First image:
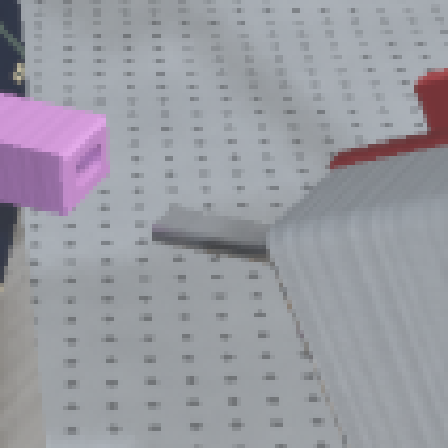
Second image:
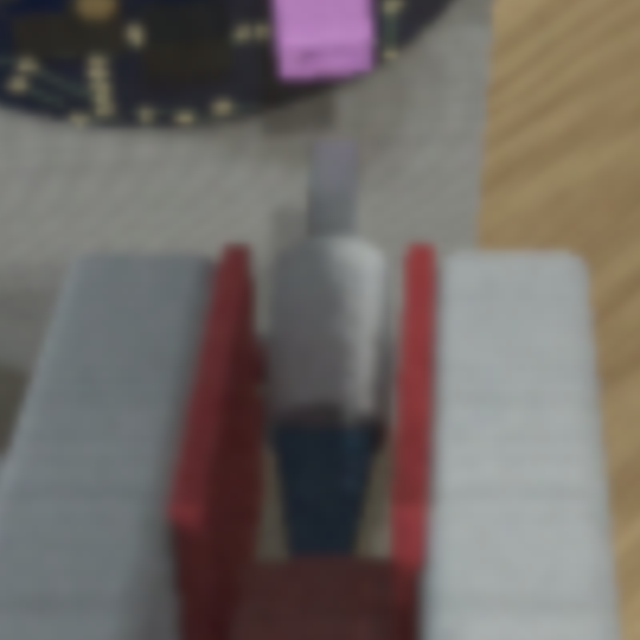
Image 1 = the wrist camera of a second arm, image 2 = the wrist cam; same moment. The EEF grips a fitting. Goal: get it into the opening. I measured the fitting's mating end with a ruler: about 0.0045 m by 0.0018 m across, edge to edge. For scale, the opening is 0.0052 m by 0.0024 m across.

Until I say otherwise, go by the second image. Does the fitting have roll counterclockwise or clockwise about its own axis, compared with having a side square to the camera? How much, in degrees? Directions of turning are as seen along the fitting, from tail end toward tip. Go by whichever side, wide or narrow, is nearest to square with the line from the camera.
Unclear from this view: probably between 28° clockwise and 20° counterclockwise. I'd look again from closer, or from another side.
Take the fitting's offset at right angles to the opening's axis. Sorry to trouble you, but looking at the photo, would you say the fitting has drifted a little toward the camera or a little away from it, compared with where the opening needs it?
away
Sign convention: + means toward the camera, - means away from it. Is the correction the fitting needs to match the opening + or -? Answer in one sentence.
The correction is +.
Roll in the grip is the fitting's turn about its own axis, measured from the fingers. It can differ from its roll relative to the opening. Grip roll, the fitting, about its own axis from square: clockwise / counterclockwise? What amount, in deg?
Unclear from this view: somewhere between 8° clockwise and 21° counterclockwise. A closer look or another angle would help.
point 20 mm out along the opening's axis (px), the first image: [307, 214]
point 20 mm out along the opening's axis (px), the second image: [347, 246]
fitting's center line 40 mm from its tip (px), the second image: [321, 546]
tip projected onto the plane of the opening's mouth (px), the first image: [92, 208]
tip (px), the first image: [164, 224]
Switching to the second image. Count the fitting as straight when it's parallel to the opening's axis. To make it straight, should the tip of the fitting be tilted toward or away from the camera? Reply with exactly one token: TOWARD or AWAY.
TOWARD
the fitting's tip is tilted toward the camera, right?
no
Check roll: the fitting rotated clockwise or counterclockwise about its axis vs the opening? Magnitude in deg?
Unclear from this view: somewhere between 16° clockwise and 13° counterclockwise. I'd look again from closer, or from another side.
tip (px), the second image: [335, 145]
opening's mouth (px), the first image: [88, 166]
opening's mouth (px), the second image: [326, 58]
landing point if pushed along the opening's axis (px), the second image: [328, 84]
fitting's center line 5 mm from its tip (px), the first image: [214, 233]
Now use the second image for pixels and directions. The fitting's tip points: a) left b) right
b
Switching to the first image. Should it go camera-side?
Yes.
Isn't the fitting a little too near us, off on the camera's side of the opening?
No
